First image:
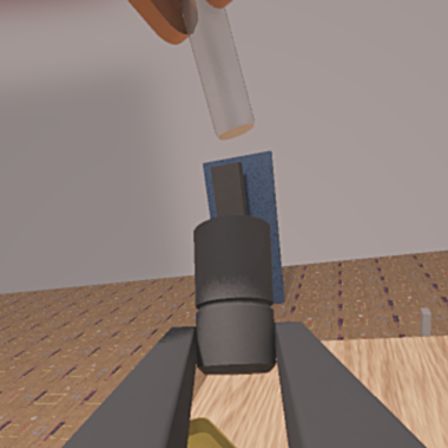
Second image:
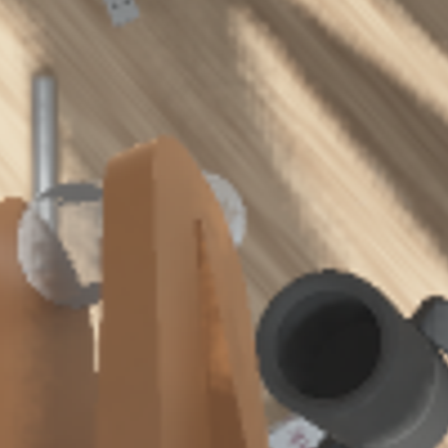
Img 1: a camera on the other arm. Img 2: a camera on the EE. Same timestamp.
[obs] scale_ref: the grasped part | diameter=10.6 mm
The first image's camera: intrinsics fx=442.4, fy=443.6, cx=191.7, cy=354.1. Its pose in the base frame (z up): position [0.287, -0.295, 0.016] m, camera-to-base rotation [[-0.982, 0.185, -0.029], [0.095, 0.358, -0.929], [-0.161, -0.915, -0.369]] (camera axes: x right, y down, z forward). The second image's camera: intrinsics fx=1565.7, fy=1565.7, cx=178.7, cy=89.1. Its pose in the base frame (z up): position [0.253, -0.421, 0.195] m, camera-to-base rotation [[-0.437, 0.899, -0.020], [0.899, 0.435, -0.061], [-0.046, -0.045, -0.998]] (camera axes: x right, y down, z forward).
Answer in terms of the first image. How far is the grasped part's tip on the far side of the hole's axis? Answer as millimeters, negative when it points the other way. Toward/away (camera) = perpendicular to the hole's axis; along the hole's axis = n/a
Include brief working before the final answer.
The first image: tip at [236, 132], hole at [231, 229]
The second image: tip at [199, 219], hole at [324, 341]
Let g be the gap along the axis, d the offset away from the first image's camera, and s the offset to the right in the first image
s ≈ 2.1 mm
In the first image it looks 24.6 mm out along the axis: 0.94 g - 0.35 d = 24.6
In the second image it looks 18.6 mm out along the axis: 0.37 g + 0.93 d + 0.06 s = 18.6
Solving: g = 29.2 mm, d = 8.2 mm
Answer: 8.2

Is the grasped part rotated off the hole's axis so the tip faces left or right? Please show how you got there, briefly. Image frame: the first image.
Tip at [236, 132]
30 mm back along its center line: [203, 9]
If it were straight, that would be at [232, 26]
The difference has a component of 27.7 px left
At about 3.85 px/mm, that's 27.7 / 3.85 = 7.2 mm
Its back end leans asin(7.2 / 30) = 14° that way, so its tip points right
Answer: right

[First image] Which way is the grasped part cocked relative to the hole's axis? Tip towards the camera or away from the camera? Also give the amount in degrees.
17° away

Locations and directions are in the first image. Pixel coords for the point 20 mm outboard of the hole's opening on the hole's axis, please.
[228, 149]

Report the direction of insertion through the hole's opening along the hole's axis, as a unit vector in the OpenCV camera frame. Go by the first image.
[0.03, 1.00, -0.09]

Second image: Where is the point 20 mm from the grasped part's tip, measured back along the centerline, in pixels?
[143, 230]

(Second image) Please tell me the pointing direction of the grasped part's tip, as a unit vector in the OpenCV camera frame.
[0.28, 0.02, 0.96]

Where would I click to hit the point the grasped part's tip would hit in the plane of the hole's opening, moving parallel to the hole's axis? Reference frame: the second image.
[283, 291]

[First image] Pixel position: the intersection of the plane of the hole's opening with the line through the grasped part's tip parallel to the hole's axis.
[240, 240]

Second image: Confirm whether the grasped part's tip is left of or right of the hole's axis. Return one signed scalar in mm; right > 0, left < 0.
-5.0

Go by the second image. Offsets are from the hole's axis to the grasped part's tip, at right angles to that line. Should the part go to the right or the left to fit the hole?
It should go to the right.

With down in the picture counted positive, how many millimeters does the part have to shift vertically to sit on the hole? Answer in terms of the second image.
6.9 mm

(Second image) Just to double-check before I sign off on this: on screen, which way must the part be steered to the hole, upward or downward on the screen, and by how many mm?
Downward, 6.9 mm
